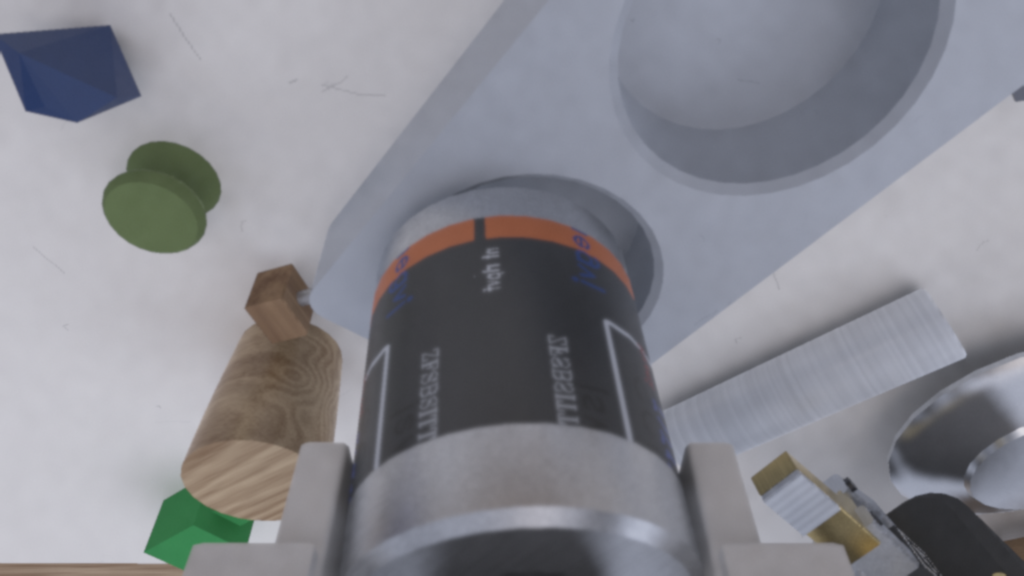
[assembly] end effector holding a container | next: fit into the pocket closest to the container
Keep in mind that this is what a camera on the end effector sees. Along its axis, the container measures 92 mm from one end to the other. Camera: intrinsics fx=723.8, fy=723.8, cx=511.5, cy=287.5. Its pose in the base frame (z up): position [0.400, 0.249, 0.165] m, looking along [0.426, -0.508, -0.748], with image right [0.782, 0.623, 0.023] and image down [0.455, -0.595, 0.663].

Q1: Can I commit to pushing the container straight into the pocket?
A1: Not yet. Move the container 7 mm right and 4 mm away from the camera. Then push it straight in.

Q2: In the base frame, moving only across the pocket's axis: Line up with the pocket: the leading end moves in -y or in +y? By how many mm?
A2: +y, 1 mm

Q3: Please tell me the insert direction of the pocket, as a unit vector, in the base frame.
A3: [0.00, 0.00, -1.00]

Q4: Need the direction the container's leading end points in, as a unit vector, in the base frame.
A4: [-0.04, 0.00, -1.00]
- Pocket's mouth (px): [530, 286]
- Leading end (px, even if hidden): [501, 284]
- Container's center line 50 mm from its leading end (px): [513, 458]
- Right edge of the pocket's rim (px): [654, 281]
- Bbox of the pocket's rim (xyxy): [406, 181, 654, 369]
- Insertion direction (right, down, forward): [-0.02, -0.66, 0.75]
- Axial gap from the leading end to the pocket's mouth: 3 mm
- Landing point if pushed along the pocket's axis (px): [501, 274]
